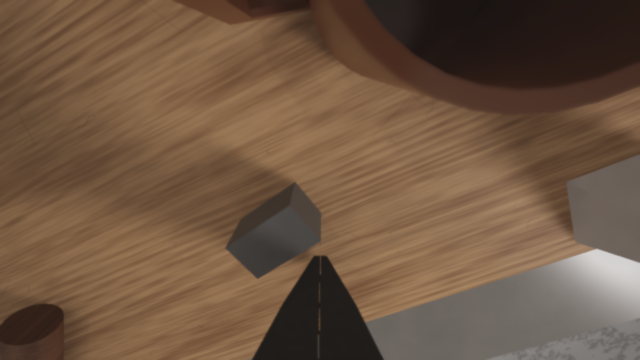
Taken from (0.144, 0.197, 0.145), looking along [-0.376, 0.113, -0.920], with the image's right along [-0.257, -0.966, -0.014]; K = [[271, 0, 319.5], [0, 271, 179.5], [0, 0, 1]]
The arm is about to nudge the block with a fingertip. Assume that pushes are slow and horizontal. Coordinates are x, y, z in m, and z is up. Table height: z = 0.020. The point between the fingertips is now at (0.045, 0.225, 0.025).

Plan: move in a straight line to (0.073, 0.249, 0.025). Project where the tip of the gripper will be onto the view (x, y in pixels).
(262, 233)

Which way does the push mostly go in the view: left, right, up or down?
left

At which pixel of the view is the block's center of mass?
(276, 229)

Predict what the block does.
It slides, and turns clockwise by about 35° (seen from above).
